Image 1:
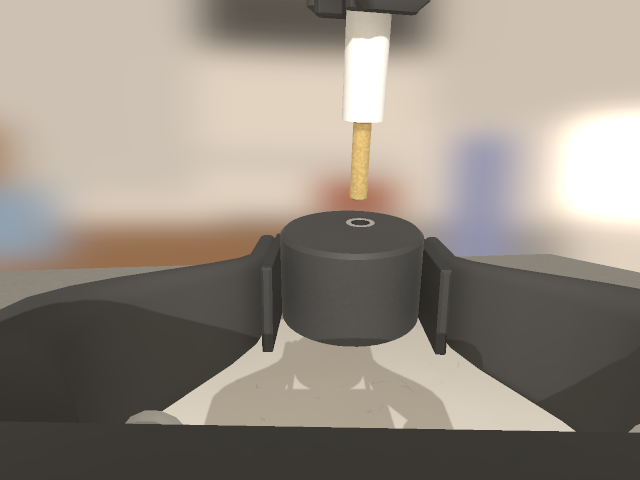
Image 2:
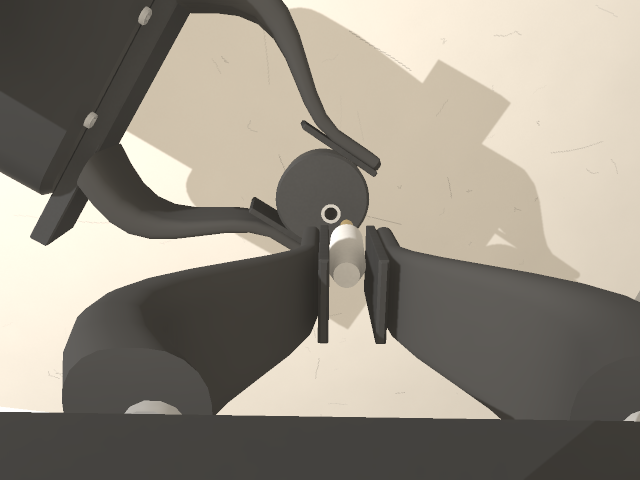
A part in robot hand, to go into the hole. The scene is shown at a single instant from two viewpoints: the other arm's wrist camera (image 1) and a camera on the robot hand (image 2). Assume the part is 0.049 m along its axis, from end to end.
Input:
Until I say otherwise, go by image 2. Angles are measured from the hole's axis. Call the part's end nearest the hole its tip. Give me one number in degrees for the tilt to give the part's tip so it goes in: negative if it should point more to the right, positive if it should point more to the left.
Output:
+2°
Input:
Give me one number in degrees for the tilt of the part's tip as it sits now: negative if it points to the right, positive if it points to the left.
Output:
-2°
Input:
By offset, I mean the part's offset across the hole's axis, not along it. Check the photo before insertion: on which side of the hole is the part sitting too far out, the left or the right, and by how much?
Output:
The right, 5 mm
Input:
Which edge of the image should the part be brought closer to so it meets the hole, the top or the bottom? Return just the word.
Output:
top
